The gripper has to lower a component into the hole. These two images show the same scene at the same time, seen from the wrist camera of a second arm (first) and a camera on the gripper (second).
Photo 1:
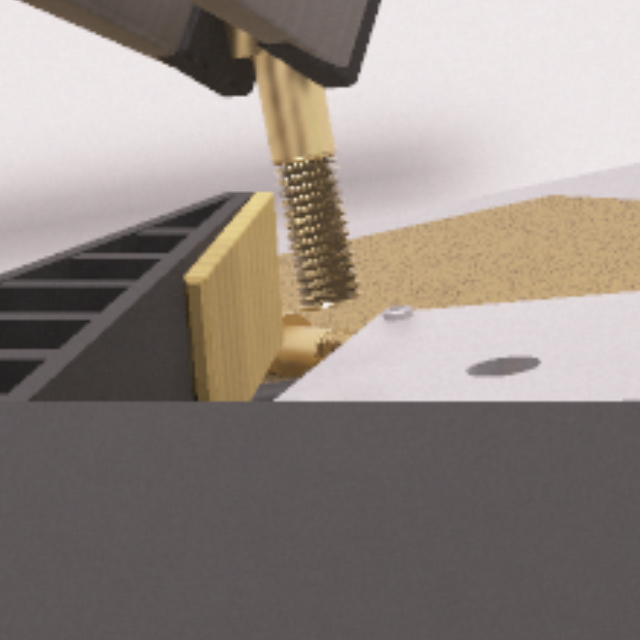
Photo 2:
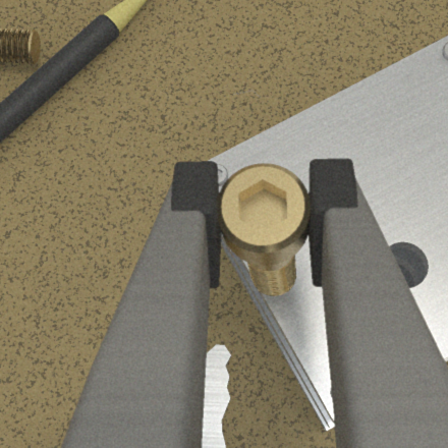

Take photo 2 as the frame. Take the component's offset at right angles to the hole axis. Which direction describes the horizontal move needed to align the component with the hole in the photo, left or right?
Right

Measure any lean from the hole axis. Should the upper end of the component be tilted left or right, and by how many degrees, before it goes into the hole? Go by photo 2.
Right, 2.4 degrees

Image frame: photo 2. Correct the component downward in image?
No
